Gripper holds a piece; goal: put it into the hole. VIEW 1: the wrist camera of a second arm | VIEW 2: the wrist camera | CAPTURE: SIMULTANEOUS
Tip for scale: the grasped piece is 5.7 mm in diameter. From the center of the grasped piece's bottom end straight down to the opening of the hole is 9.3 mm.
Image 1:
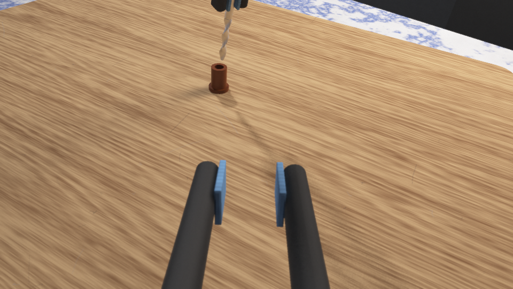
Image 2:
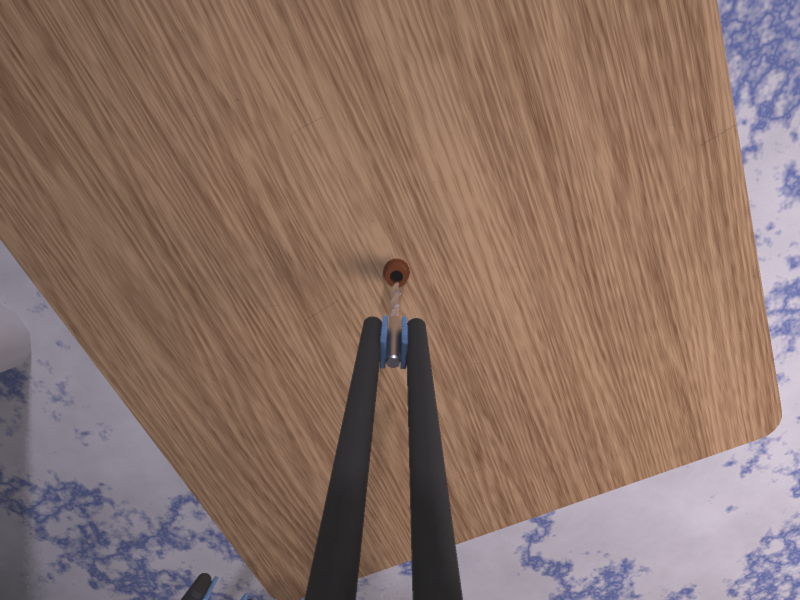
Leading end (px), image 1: (221, 58)
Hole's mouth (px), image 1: (219, 66)
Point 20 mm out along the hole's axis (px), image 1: (219, 43)
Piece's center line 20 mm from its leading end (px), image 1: (225, 36)
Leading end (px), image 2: (396, 286)
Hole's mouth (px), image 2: (396, 276)
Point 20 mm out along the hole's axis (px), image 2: (396, 283)
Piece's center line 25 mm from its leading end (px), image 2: (395, 308)
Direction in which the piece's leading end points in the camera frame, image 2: [0.00, -0.46, 0.89]
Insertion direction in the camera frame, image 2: [-0.01, -0.24, 0.97]
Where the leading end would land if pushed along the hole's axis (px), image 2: (396, 283)
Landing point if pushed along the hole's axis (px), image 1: (221, 68)

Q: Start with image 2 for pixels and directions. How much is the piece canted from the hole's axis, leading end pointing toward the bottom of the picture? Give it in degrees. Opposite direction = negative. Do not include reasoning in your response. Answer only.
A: -13

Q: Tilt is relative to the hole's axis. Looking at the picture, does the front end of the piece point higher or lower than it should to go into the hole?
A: higher

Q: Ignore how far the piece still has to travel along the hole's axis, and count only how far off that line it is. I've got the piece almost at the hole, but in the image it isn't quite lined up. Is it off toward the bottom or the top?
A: bottom

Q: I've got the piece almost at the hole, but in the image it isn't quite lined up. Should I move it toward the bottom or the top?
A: top
